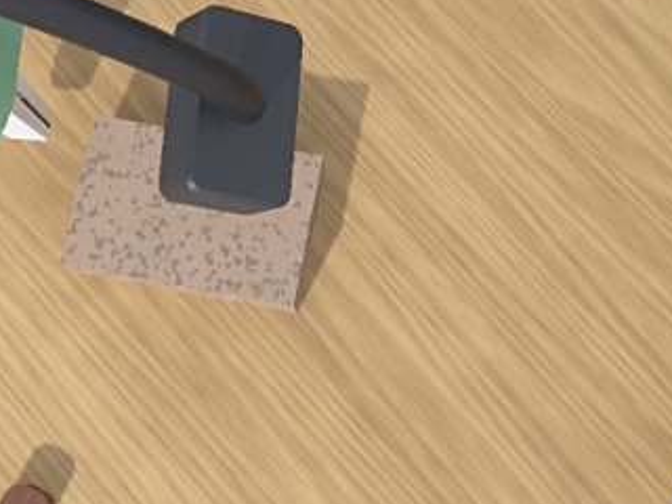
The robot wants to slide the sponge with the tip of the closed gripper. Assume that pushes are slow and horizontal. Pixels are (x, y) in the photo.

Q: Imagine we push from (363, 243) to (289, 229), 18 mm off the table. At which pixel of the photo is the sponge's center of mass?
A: (196, 214)

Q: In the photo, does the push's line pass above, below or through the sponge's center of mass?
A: Through it

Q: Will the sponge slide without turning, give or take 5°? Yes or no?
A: Yes
